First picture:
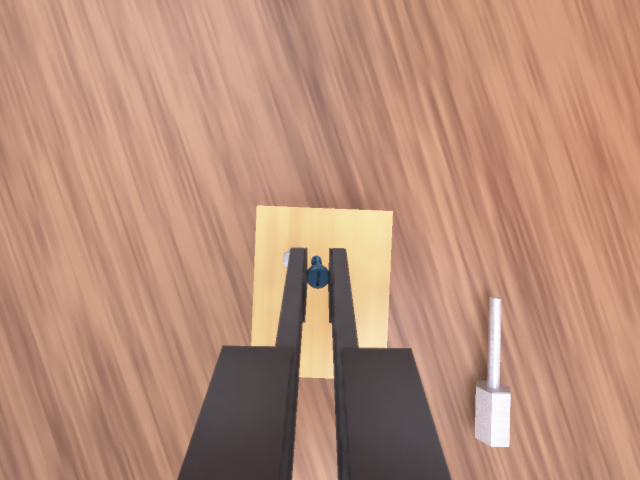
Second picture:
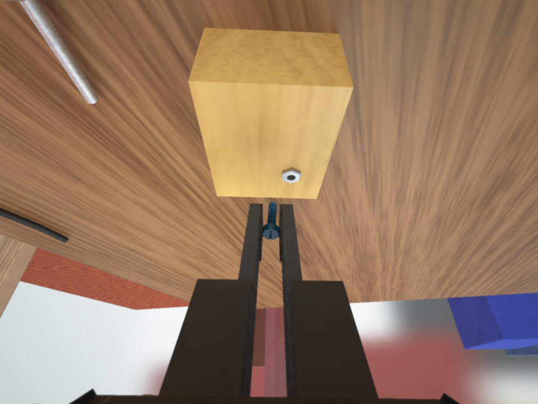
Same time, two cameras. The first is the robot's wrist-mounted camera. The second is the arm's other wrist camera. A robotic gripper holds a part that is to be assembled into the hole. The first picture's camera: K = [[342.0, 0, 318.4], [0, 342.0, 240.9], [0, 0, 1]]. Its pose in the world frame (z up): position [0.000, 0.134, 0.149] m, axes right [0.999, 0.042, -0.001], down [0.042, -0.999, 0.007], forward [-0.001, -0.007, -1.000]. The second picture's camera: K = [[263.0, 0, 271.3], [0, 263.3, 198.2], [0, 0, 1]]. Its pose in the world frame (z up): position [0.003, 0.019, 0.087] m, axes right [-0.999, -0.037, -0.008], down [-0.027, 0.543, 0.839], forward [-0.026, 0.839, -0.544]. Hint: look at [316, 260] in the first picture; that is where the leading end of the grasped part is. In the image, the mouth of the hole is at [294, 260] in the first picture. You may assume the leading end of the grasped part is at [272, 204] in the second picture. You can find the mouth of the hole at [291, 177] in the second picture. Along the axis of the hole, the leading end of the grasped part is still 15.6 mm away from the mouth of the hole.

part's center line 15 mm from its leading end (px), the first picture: [317, 274]
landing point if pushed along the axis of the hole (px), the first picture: [316, 257]

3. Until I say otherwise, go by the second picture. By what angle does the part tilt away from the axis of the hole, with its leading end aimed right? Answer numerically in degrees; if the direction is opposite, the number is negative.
+2
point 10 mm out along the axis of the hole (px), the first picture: [292, 261]
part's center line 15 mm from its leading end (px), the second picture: [271, 228]
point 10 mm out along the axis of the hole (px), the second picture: [291, 194]

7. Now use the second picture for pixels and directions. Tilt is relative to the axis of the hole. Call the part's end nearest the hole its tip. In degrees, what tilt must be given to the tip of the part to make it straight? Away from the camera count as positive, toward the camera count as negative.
-15°

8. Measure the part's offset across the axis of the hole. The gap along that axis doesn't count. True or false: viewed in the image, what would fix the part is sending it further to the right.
True

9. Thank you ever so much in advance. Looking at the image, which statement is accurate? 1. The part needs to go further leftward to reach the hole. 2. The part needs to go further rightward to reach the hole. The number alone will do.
2

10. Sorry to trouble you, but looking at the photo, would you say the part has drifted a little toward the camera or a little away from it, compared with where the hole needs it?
away

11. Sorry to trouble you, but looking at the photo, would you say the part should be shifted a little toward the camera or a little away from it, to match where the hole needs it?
toward
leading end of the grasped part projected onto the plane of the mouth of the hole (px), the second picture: [272, 178]

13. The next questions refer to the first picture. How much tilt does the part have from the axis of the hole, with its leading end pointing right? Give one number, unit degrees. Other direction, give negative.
-2
